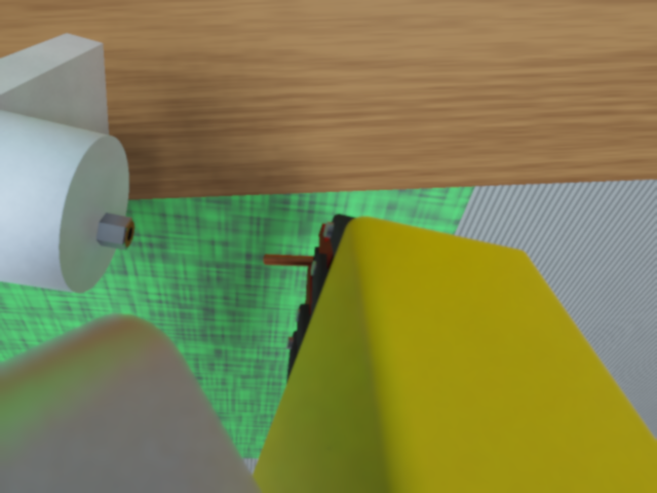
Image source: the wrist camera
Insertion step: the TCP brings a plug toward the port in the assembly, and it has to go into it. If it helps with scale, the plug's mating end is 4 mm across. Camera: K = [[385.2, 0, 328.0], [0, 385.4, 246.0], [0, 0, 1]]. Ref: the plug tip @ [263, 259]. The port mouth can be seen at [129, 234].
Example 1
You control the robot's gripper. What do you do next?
Tilt the plug's rear end 8 degrees down in the image and 7 degrees farther from the camera, pivoting on its tip. Then slide it straight in.
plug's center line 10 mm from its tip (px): [291, 260]
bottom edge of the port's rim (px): [128, 241]
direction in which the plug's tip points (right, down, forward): [-0.99, -0.04, -0.09]
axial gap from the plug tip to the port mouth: 44.5 mm
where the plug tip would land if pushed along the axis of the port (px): [130, 234]
